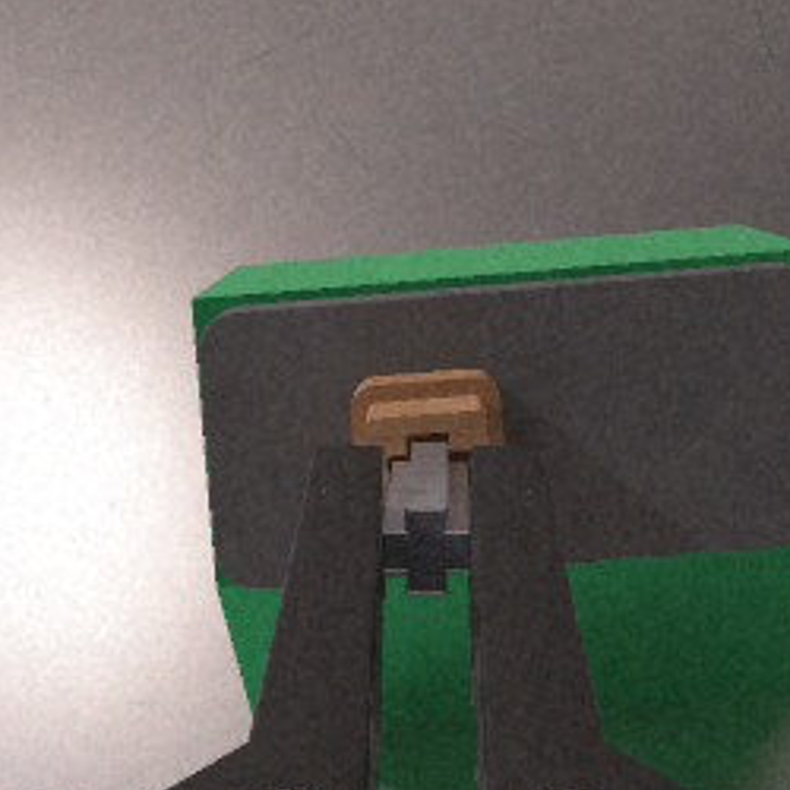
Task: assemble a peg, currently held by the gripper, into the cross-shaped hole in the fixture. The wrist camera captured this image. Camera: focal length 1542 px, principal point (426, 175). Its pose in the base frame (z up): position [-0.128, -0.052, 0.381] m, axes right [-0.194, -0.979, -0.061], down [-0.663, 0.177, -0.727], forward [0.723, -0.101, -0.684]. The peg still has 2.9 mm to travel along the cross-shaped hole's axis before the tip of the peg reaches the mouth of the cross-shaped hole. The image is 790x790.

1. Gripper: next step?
Turn the peg 5 degrees anticlockwise, as seen from its tail end. Then push it straight in.
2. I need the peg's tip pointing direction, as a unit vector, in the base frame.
[0.74, -0.12, -0.66]
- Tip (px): (429, 478)
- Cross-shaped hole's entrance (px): (429, 474)
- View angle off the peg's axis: 13 degrees
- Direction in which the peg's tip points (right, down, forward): [0.01, -0.04, 1.00]
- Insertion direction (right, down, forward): [0.00, -0.03, 1.00]
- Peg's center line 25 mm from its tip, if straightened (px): (430, 541)
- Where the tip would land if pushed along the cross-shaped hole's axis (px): (429, 472)
